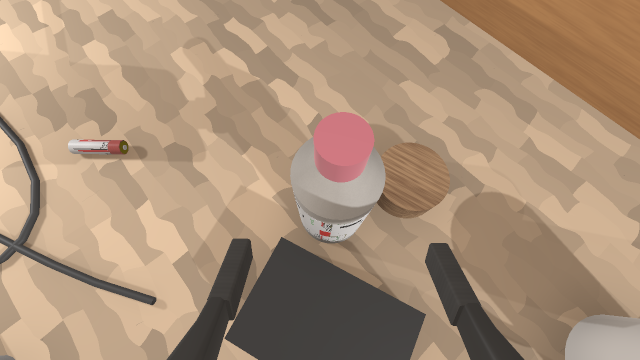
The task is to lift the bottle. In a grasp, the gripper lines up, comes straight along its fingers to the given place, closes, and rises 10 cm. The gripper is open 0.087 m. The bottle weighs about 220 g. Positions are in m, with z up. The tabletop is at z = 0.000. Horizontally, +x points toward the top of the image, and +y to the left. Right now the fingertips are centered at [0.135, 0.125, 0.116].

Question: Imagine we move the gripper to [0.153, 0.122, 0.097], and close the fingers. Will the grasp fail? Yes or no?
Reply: Yes
